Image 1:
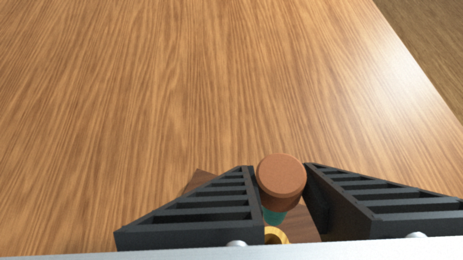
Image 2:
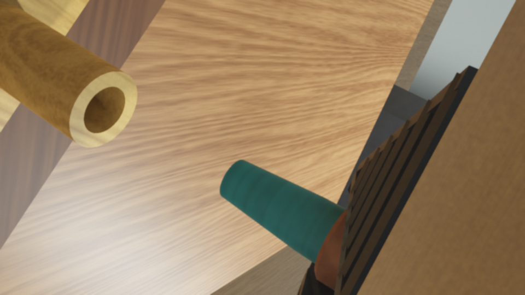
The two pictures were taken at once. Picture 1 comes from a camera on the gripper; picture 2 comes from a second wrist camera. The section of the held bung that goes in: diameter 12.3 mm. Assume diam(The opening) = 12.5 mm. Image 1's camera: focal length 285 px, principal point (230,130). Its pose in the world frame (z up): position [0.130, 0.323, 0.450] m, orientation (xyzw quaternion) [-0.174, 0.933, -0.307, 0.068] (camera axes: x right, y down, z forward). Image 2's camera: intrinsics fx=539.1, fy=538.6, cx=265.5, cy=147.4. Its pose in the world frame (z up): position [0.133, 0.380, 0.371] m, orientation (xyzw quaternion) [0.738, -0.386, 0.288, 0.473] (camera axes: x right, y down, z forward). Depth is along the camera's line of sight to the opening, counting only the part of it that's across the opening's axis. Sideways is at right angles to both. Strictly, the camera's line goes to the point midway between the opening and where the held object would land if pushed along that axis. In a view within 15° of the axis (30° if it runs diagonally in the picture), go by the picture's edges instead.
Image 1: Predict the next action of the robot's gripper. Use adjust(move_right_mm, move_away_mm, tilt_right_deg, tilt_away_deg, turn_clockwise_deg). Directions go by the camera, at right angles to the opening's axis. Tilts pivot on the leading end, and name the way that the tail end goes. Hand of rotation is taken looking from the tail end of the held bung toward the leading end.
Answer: adjust(3.0, -1.9, 2, 1, 0)
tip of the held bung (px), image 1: (273,215)
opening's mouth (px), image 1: (270,244)
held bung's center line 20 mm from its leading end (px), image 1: (276,197)
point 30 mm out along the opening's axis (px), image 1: (276,227)
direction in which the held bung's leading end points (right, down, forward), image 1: [0.06, 0.60, 0.80]
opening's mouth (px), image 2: (105,110)
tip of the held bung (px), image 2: (233,178)
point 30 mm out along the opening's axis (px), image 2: (198,172)
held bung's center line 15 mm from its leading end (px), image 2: (290,212)
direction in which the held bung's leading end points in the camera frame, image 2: [-0.80, -0.44, 0.40]
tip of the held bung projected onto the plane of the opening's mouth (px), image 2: (116,102)
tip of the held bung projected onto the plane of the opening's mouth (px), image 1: (266,239)
